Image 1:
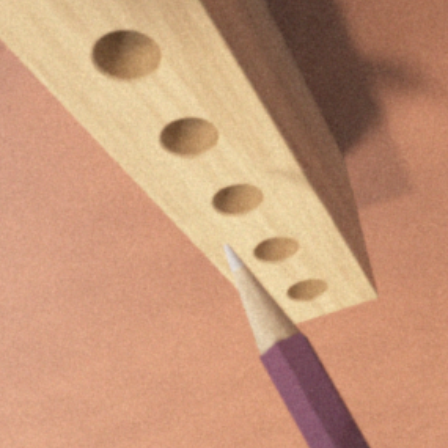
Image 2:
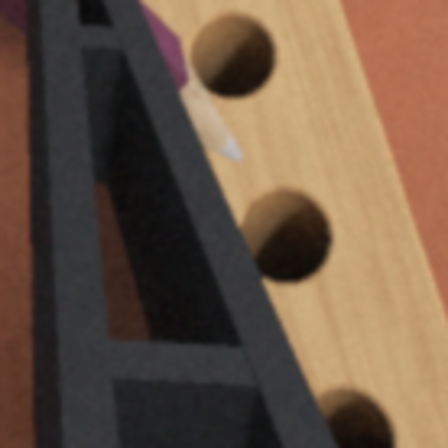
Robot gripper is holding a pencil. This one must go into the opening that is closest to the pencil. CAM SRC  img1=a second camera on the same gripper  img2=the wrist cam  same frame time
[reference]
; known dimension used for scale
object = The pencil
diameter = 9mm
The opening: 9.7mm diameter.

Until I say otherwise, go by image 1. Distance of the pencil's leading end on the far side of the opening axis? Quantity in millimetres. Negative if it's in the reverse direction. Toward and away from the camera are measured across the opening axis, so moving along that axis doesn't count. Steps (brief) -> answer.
Image 1: leading end at (226, 245), opening at (190, 138)
Image 2: leading end at (237, 157), opening at (284, 235)
Let g be the gap along the axis, d the offset away from image 1's camera, and s the offset to the right in image 1
s ≈ 2.8 mm
In image 1 it looks 17.4 mm out along the axis: 0.77 g + 0.64 d - 0.01 s = 17.4
In image 2 it looks 8.3 mm out along the axis: 0.21 g + 0.86 d + 0.46 s = 8.3
Solving: g = 19.9 mm, d = 3.3 mm
So: 3.3

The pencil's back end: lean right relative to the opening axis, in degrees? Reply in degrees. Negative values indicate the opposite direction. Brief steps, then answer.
Leading end at (226, 245)
30 mm back along its center line: (312, 399)
If it were straight, that would be at (255, 410)
The difference has a component of 59.5 px right
At about 6.48 px/mm, that's 59.5 / 6.48 = 9.2 mm
Its back end leans asin(9.2 / 30) = 18° that way, so its leading end points left
So: 18

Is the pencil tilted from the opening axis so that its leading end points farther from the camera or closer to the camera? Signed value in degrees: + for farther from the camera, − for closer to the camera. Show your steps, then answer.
If it were straight, the pencil would be seen about 57° from end-on
It's seen about 65° from end-on
Its back end leans 65 - 57 = 8° farther from the camera, so its leading end points closer to the camera
So: -8
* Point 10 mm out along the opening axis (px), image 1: (198, 186)
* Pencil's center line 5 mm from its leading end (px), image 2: (216, 137)
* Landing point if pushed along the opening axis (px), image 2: (259, 203)
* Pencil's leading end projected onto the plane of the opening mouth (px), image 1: (209, 148)

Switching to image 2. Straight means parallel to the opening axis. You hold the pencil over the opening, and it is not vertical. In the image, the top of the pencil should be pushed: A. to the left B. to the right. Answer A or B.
B

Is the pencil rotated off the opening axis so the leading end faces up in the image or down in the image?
Down

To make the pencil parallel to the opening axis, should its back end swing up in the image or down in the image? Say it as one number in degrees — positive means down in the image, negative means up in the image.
9
